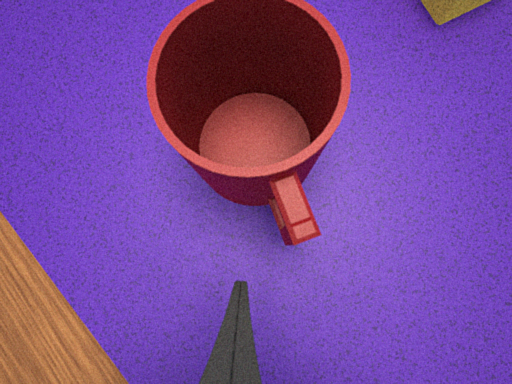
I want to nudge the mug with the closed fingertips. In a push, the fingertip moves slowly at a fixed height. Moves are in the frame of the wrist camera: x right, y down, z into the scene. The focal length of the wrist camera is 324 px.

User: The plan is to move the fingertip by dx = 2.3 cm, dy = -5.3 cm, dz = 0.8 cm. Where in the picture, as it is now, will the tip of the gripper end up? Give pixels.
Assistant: (292, 164)

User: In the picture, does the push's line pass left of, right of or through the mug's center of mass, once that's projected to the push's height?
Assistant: Right of it

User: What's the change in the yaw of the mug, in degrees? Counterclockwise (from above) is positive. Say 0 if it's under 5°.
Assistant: 17
